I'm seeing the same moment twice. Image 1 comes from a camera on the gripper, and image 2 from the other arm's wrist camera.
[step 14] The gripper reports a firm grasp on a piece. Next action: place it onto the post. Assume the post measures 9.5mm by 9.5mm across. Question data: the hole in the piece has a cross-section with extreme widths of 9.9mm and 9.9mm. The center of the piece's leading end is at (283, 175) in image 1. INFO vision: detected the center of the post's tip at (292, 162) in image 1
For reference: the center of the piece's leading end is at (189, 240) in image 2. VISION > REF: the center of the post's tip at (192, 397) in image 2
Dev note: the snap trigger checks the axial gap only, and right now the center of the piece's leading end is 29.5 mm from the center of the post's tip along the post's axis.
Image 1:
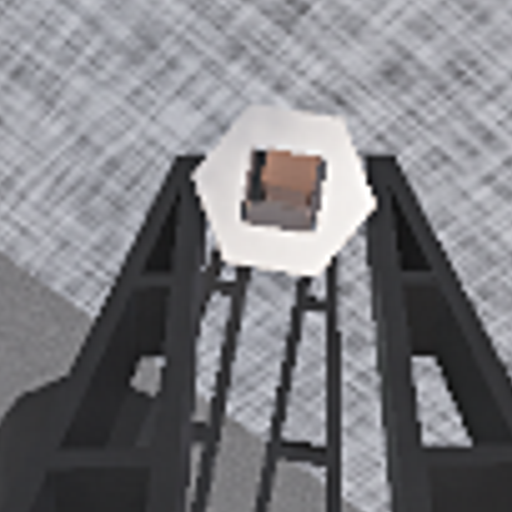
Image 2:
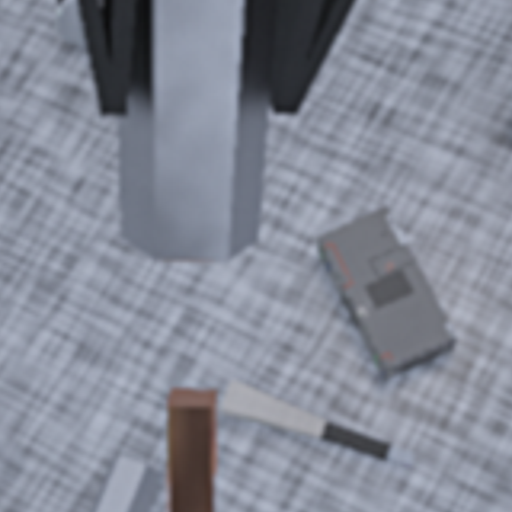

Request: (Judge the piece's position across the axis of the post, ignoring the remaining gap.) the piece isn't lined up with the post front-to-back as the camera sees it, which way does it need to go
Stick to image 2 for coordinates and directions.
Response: back, away from the camera
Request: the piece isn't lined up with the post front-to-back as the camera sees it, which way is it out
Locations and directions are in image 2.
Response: forward, toward the camera
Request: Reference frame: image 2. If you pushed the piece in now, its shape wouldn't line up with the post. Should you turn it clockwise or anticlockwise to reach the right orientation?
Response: Turn it clockwise.
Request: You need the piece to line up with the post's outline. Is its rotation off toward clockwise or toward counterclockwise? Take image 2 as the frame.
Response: It's off toward counterclockwise.
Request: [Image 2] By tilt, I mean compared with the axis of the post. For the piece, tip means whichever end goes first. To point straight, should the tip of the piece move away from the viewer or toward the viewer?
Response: toward
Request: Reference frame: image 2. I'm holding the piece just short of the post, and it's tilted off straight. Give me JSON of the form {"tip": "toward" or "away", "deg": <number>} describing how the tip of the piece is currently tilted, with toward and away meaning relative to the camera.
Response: {"tip": "away", "deg": 7}
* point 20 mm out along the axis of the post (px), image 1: (292, 151)
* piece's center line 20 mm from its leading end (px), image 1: (283, 181)
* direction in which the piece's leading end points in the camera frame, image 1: [0.00, -0.07, 1.00]
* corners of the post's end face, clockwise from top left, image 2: (170, 387), (218, 388), (216, 407), (165, 405)
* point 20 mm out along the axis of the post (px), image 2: (192, 290)
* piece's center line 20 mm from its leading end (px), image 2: (193, 107)
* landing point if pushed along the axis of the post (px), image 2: (189, 406)
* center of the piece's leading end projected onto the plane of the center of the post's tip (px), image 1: (284, 188)
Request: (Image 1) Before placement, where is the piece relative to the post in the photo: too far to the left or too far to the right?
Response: It's too far to the left.
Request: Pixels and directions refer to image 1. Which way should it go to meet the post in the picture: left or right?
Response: Right
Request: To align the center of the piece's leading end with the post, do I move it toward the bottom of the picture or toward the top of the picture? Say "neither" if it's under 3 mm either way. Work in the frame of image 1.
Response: up
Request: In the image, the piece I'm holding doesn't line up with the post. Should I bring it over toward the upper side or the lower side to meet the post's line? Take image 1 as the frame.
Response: upper
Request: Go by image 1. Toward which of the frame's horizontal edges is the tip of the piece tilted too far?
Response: Toward the top edge
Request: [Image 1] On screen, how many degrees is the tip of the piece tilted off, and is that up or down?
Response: 7°, up
